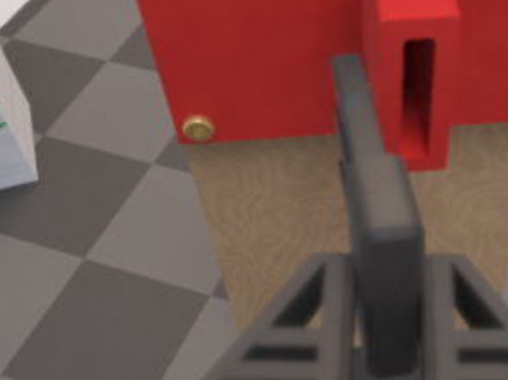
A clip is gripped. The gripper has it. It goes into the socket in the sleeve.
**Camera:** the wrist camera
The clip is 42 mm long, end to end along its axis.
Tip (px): (348, 115)
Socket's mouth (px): (416, 103)
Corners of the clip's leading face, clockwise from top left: (330, 56), (359, 53), (364, 167), (338, 170)
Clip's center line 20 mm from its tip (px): (367, 196)
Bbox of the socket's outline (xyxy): [399, 37, 436, 159]
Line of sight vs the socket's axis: 41.4°
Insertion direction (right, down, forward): [-0.10, -0.82, 0.57]
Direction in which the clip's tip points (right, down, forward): [-0.16, -0.74, 0.66]
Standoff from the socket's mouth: 2 mm
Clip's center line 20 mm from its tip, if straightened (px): (358, 209)
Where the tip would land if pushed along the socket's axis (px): (347, 109)

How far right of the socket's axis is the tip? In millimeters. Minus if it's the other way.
-11

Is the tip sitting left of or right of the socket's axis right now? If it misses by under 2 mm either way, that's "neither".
Left

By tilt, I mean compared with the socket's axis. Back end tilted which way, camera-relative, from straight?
Toward the camera.

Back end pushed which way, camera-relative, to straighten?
Away from the camera.
